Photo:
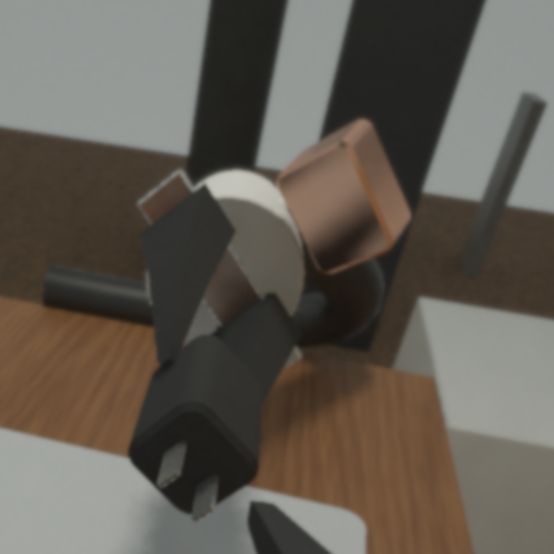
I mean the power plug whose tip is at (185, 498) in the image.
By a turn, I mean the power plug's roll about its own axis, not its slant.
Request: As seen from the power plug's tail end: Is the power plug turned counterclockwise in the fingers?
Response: No
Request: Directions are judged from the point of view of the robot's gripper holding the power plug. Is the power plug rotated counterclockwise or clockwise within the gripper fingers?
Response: Clockwise
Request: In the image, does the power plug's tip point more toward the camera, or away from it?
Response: Toward
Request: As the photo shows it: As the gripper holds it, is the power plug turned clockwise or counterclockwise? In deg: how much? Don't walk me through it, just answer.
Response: Counterclockwise, 6 degrees
